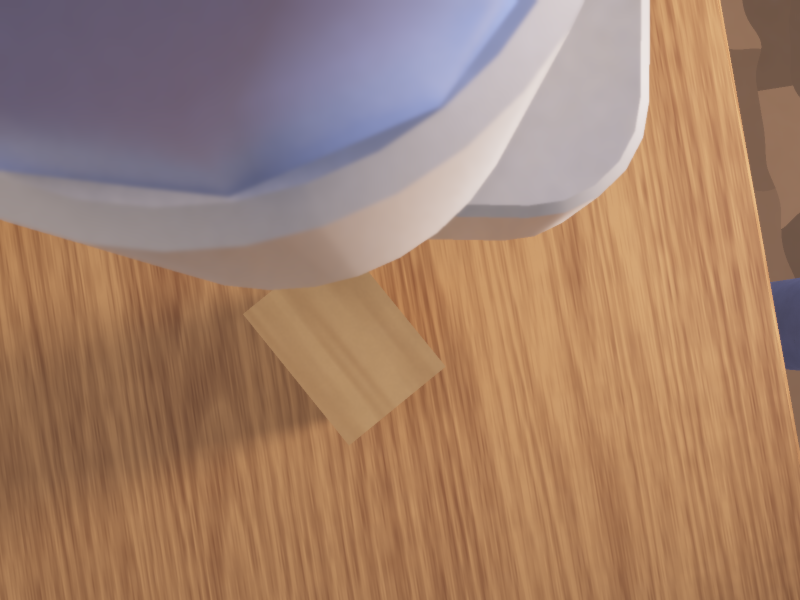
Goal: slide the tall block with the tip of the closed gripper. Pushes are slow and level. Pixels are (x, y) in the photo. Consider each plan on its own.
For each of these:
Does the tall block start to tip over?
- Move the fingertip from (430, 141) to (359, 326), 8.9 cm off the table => Yes.
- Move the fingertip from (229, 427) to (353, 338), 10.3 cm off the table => Yes.
